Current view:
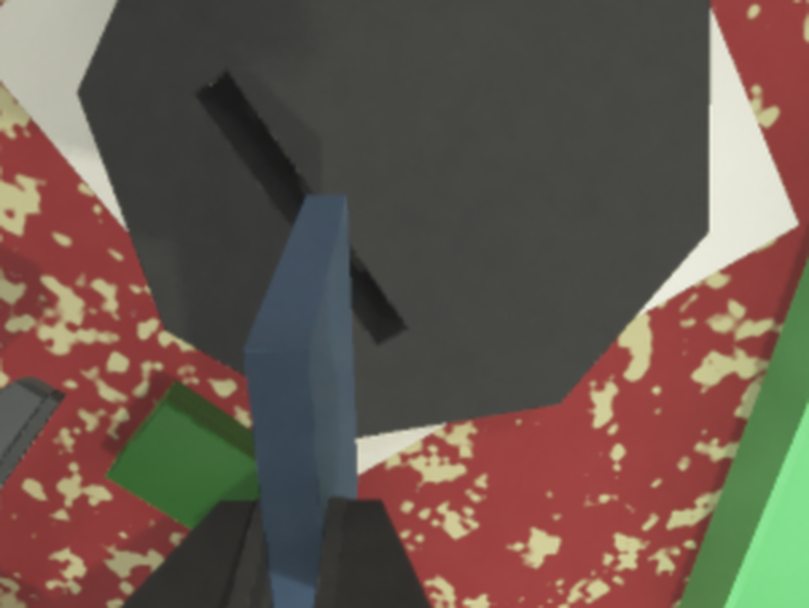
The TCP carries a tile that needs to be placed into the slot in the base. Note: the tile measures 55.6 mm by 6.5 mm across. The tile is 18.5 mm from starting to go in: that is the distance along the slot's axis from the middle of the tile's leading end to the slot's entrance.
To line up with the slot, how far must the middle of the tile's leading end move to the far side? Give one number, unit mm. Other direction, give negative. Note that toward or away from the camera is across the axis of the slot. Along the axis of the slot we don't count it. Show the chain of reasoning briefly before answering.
Leading end at (335, 351), slot at (308, 220)
Gap along the axis ≈ 18.5 mm
Pushed straight in, it lands at (341, 313)
Its miss has a component of 80.0 px to the far side
Scale that way ≈ 4.96 px/mm
Offset = 80.0 / 4.96 = 16.1 mm
So: -16.1
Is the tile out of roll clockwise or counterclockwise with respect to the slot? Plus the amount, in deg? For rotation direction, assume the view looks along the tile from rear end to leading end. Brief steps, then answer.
Across its leading end, its midline runs from (317, 351) to (353, 351)
Matched to the slot, that would run from (320, 360) to (349, 342)
So it's rolled about 33° clockwise
So: Clockwise, 33°
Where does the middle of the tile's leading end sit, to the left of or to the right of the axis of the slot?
Right
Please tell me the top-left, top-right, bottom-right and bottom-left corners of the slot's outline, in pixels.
(194, 95), (226, 71), (406, 327), (377, 345)
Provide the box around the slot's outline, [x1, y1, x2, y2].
[194, 71, 406, 345]
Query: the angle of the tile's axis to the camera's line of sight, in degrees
25°
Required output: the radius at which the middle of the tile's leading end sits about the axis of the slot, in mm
19.3 mm
